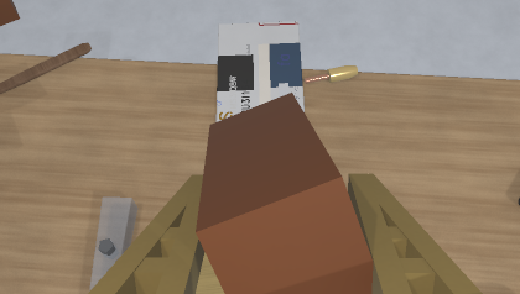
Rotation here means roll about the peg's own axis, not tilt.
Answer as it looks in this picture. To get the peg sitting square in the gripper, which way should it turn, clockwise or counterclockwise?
Clockwise
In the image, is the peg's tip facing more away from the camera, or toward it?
Away
